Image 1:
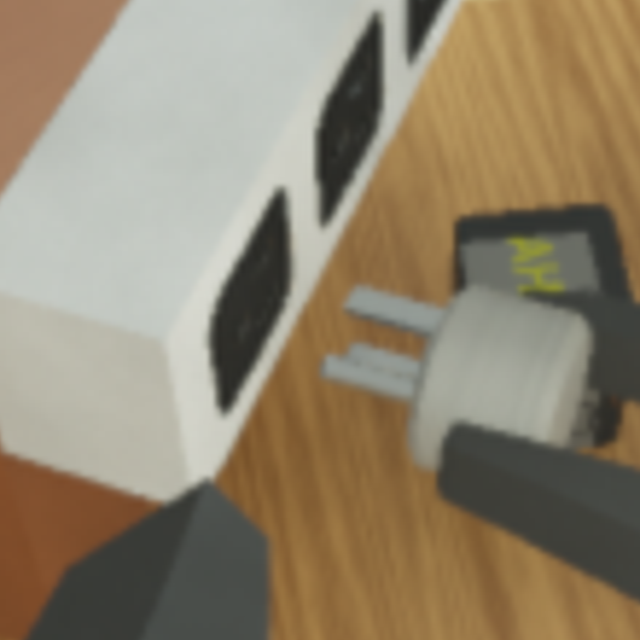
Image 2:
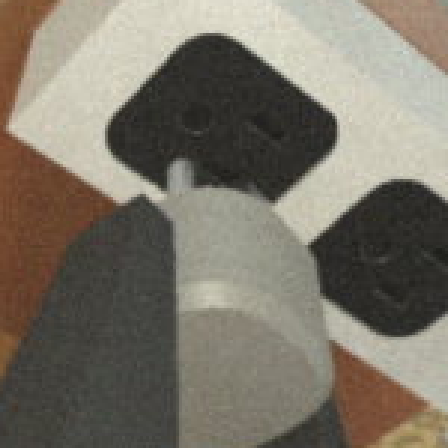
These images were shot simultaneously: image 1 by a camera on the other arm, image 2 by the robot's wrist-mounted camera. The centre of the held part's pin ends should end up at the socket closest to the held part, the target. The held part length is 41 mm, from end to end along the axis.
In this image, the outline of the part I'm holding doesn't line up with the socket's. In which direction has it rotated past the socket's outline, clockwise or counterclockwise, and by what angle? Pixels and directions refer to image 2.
Clockwise, 12°.

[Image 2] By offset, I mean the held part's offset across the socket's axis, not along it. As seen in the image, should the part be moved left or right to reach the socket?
Right
